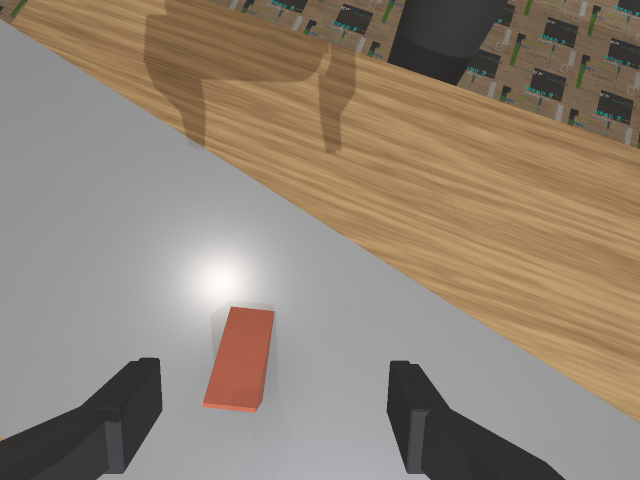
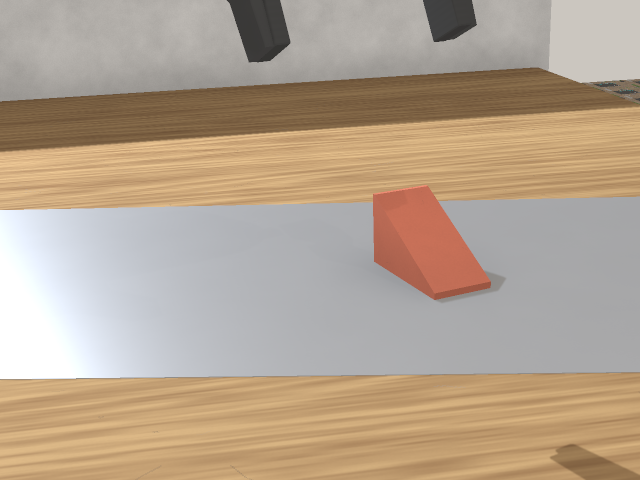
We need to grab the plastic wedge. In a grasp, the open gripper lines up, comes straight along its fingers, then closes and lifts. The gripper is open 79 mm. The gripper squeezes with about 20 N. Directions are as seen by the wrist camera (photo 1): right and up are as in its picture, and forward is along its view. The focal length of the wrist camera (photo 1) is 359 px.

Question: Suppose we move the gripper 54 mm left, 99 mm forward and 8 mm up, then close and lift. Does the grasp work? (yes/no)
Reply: no

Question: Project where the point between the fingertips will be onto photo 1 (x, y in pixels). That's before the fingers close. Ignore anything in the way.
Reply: [209, 308]
